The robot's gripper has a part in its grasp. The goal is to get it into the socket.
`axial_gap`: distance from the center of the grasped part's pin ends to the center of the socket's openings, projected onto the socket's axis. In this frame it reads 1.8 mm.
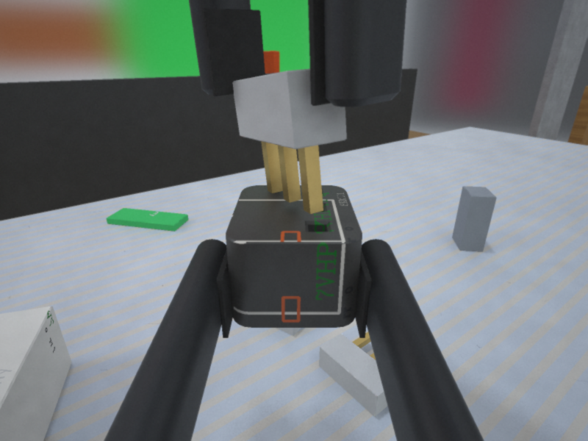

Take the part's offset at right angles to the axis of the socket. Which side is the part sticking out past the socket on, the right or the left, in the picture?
left
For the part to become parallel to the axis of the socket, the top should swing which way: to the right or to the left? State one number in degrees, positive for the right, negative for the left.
6
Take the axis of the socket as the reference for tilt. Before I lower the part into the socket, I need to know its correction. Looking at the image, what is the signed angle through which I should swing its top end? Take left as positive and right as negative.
-6°
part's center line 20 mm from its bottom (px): [284, 125]
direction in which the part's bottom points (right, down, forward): [0.10, 0.93, 0.35]
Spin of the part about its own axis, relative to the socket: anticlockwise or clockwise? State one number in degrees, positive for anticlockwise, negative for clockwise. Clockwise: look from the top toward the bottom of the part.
26
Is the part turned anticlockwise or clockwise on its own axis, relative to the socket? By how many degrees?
26° anticlockwise
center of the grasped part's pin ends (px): [292, 199]
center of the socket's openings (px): [315, 207]
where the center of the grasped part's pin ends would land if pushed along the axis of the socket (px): [292, 205]
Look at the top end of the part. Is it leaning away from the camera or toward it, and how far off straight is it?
Away from the camera, 4 degrees
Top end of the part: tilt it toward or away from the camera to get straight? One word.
toward
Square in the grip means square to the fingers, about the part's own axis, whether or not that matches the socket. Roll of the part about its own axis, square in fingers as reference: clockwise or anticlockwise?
clockwise
